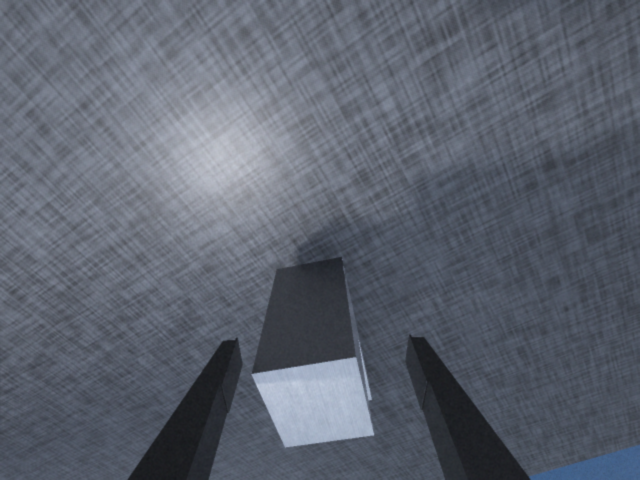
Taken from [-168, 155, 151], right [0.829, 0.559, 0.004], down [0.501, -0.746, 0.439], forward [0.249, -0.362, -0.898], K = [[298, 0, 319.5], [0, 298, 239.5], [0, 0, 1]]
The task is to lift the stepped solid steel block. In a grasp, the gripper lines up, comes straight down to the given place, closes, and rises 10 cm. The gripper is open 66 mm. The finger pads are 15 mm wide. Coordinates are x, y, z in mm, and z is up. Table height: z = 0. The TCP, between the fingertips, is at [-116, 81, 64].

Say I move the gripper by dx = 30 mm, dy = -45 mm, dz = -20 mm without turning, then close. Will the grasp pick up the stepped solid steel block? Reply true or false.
false

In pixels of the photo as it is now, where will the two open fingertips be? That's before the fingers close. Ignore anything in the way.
[259, 395] and [382, 393]

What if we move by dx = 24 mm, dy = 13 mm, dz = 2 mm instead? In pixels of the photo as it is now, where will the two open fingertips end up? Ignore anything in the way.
[308, 358] and [474, 355]

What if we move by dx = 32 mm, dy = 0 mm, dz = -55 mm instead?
[311, 301] and [423, 298]

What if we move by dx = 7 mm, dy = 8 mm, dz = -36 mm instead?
[277, 291] and [408, 289]

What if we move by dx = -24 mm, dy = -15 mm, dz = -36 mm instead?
[200, 294] and [332, 292]

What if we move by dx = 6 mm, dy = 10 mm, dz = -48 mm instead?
[279, 274] and [403, 272]

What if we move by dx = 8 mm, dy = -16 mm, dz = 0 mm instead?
[240, 381] and [396, 379]

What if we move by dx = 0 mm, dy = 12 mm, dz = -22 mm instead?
[264, 296] and [411, 293]

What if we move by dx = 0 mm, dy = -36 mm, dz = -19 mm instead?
[216, 365] and [348, 363]
